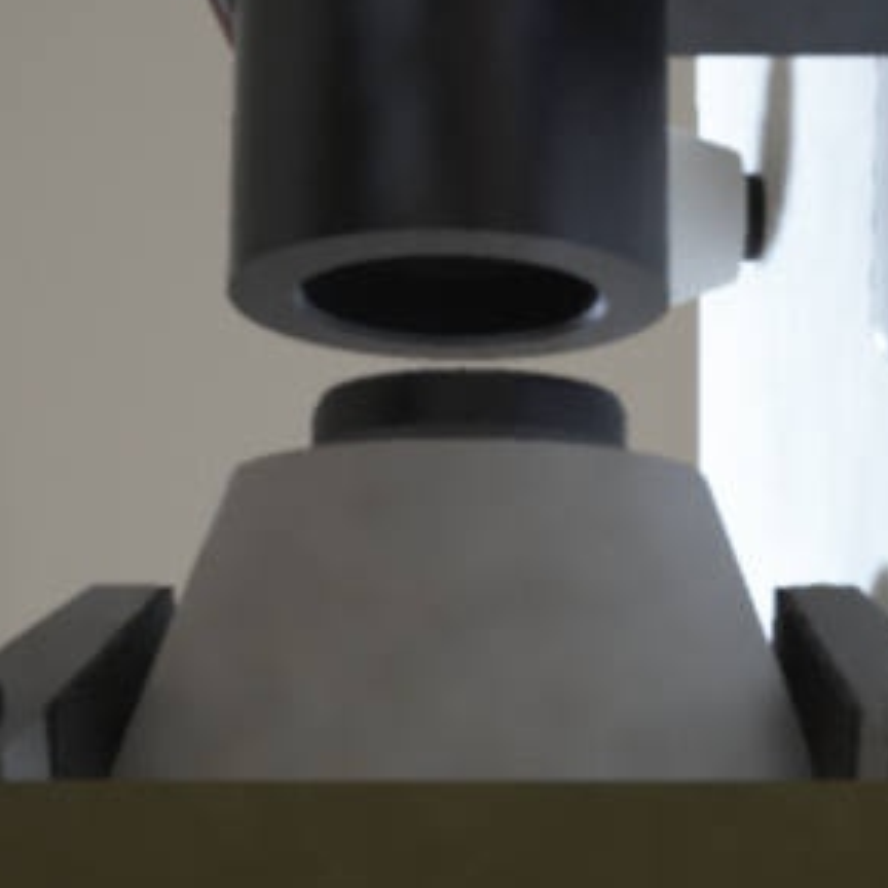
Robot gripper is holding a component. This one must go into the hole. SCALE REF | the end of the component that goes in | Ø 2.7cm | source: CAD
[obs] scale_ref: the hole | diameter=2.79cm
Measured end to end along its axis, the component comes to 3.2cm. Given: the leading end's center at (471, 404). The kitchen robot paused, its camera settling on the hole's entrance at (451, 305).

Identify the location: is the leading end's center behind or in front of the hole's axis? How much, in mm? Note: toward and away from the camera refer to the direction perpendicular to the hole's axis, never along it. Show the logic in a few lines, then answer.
Leading end at (471, 404), hole at (451, 305)
Gap along the axis ≈ 11.5 mm
Pushed straight in, it lands at (472, 275)
Its miss has a component of 30.8 px toward the viewer
Scale that way ≈ 3.32 px/mm
Offset = 30.8 / 3.32 = 9.3 mm
Answer: In front, 9.3 mm
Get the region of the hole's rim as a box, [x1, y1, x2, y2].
[301, 257, 598, 344]
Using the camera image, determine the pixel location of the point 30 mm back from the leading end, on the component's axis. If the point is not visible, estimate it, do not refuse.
(468, 756)
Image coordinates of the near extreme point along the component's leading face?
(472, 367)
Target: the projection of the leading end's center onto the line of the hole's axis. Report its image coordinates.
(450, 425)
